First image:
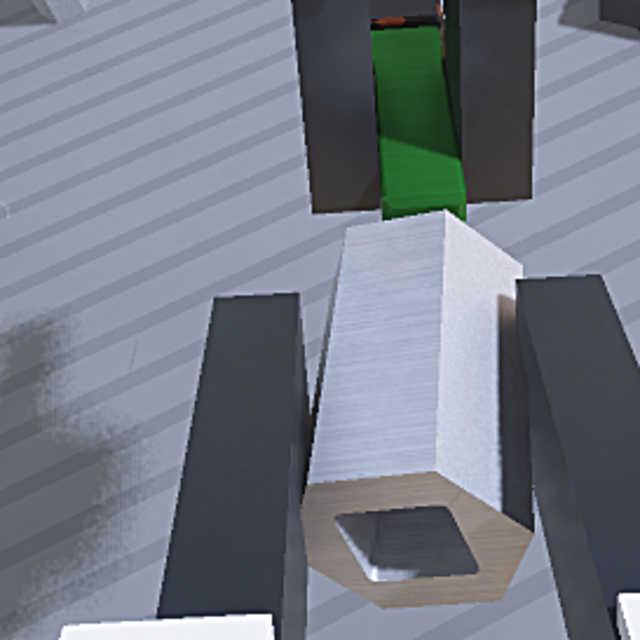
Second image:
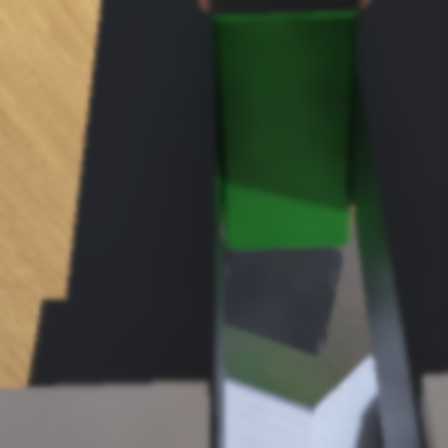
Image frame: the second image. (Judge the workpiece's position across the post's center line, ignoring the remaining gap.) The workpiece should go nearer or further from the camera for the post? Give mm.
Further, 3.2 mm.

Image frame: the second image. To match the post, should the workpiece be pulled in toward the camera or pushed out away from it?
Pushed out

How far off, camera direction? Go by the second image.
3.2 mm too close to the camera.

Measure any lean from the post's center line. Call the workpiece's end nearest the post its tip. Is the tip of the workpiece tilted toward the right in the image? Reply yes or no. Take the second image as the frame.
yes

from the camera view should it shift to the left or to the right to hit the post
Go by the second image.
to the right

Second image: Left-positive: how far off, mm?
1.2 mm

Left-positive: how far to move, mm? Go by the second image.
-1.2 mm

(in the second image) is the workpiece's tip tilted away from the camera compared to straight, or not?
yes

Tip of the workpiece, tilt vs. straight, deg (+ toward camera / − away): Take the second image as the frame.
-10.2°

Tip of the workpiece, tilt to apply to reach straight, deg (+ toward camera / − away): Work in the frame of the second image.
10.2°
